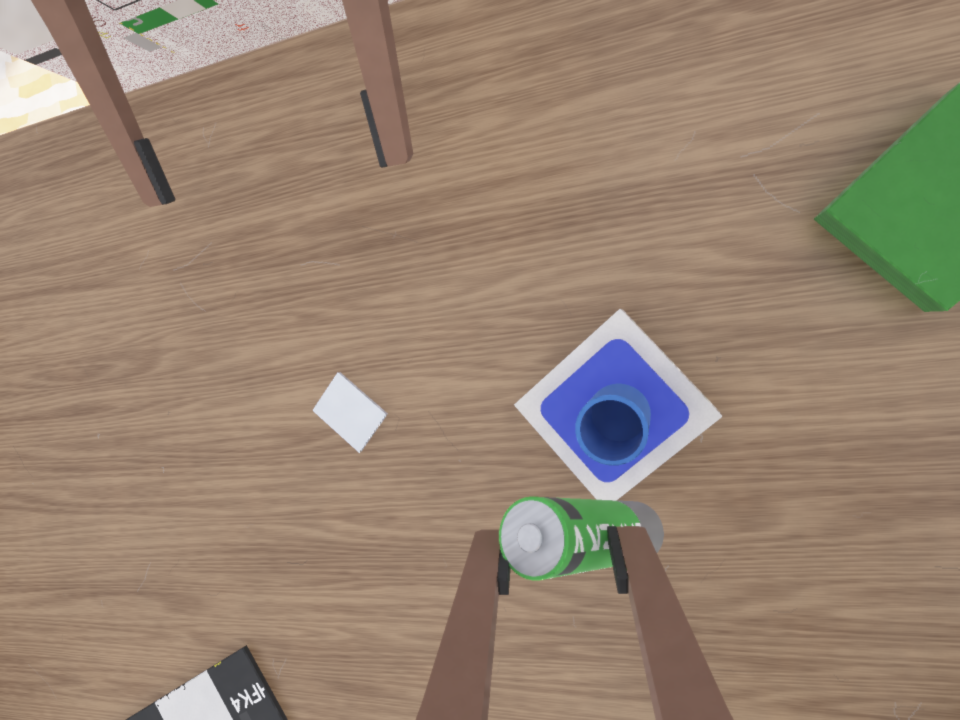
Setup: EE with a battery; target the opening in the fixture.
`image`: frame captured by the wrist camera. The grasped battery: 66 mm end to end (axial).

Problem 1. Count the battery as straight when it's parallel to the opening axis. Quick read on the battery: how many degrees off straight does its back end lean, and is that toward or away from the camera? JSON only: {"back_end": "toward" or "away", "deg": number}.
{"back_end": "toward", "deg": 11.7}

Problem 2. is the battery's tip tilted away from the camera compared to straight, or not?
yes

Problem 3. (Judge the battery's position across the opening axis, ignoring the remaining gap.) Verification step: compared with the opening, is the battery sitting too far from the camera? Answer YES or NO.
YES

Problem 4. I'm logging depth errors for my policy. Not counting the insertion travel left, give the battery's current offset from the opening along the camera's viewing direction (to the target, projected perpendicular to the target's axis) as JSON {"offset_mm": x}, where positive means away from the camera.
{"offset_mm": 28.1}

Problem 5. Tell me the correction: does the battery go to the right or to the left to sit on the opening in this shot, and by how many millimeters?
To the left, 14.9 millimeters

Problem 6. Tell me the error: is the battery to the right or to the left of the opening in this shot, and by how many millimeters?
To the right, 14.9 millimeters

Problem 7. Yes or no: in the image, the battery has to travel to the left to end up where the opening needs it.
Yes

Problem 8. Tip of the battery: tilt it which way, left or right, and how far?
21.3° to the left

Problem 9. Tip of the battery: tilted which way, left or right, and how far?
21.3° to the right
